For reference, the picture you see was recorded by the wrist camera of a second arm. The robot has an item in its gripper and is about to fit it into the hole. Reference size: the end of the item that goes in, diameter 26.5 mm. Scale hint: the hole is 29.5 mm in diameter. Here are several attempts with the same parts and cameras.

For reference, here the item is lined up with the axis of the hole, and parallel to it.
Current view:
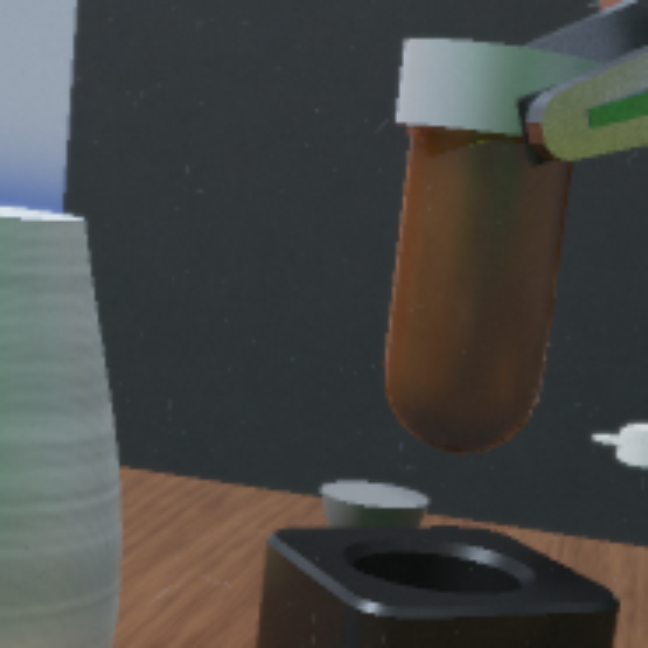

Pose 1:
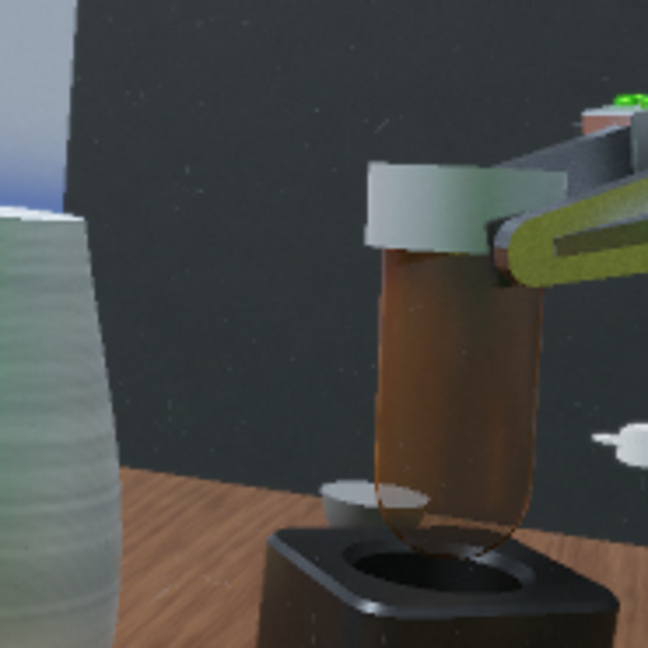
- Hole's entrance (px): (438, 564)
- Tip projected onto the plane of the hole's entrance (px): (448, 569)
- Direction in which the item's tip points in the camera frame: [-0.04, 0.98, 0.21]
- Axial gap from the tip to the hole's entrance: 2.1 mm

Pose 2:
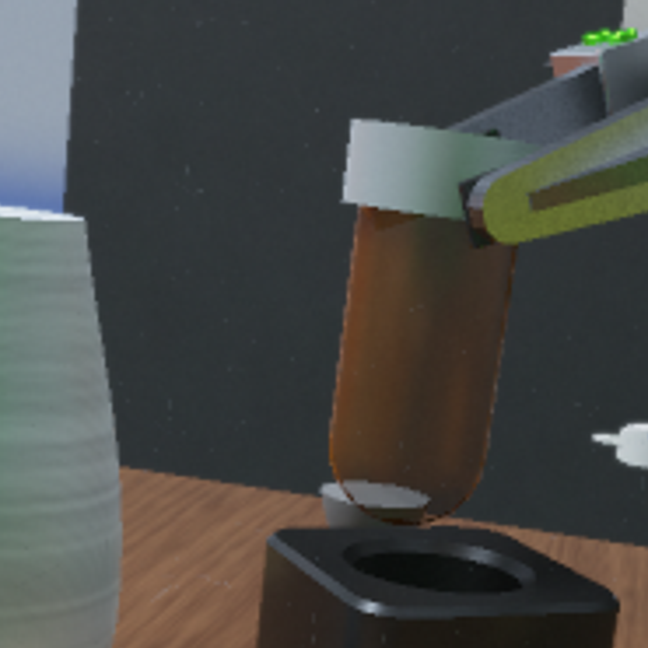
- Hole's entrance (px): (438, 564)
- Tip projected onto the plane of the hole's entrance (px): (393, 560)
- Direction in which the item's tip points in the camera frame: [-0.14, 0.97, 0.21]
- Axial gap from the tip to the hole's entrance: 6.8 mm

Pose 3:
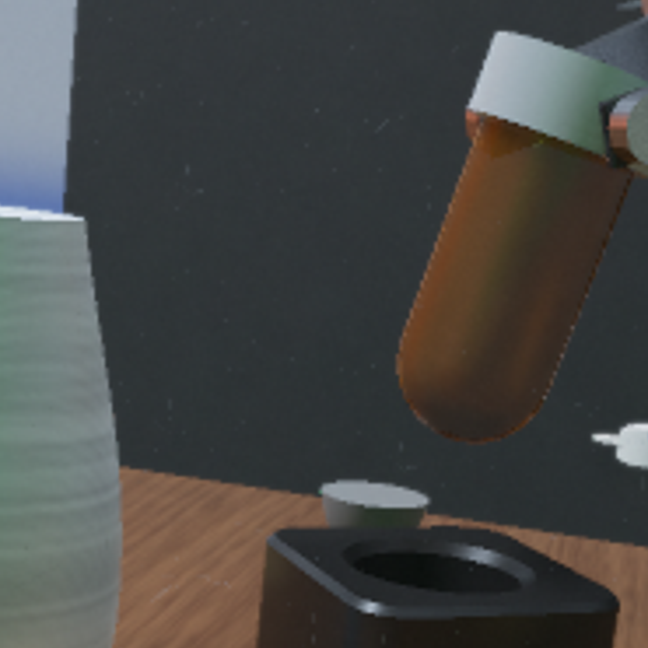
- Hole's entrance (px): (438, 564)
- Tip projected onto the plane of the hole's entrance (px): (433, 557)
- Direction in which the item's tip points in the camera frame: [-0.35, 0.92, 0.20]
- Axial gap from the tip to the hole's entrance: 21.7 mm

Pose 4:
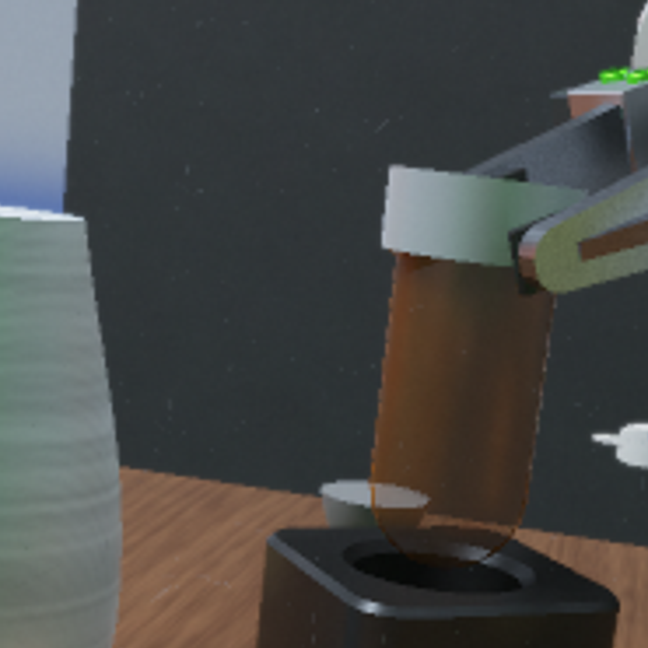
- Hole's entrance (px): (438, 564)
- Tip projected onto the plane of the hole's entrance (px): (438, 568)
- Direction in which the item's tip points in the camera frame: [-0.12, 0.97, 0.21]
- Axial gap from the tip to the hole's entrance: 0.8 mm

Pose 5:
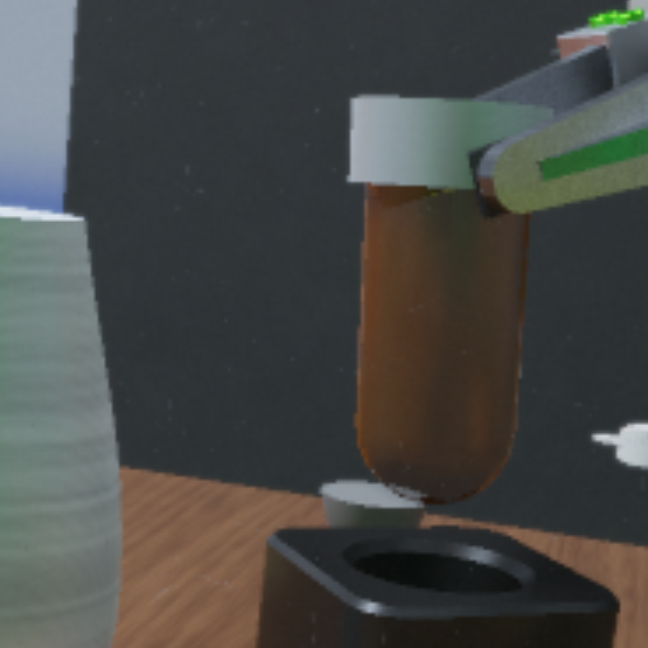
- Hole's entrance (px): (438, 564)
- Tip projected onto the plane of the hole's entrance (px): (423, 567)
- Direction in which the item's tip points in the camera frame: [-0.05, 0.97, 0.22]
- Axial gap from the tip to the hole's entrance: 11.5 mm

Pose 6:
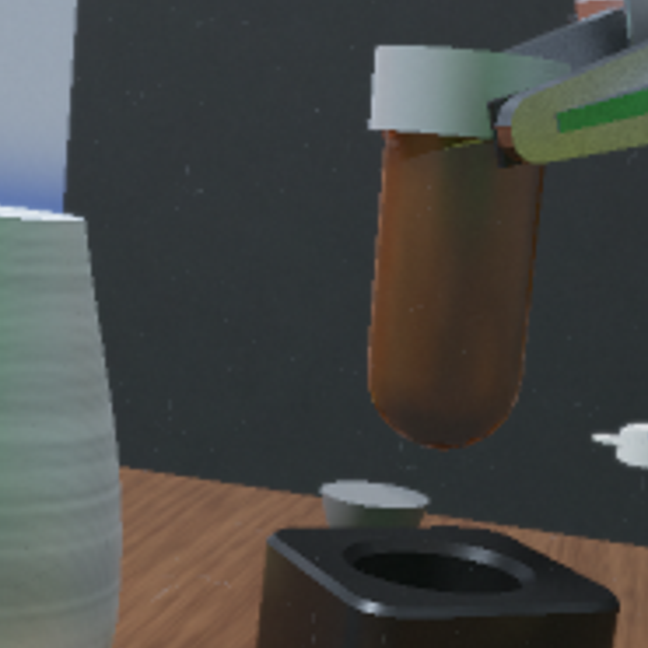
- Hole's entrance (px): (438, 564)
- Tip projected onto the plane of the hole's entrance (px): (424, 555)
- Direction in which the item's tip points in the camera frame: [-0.09, 0.97, 0.23]
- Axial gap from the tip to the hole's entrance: 19.5 mm

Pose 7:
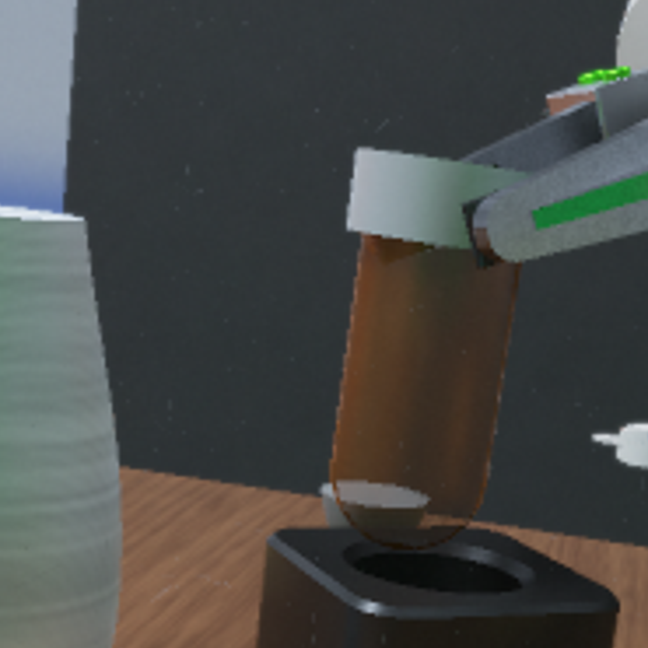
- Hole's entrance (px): (438, 564)
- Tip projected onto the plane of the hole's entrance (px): (396, 560)
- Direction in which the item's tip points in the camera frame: [-0.15, 0.97, 0.20]
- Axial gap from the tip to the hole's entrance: 2.4 mm
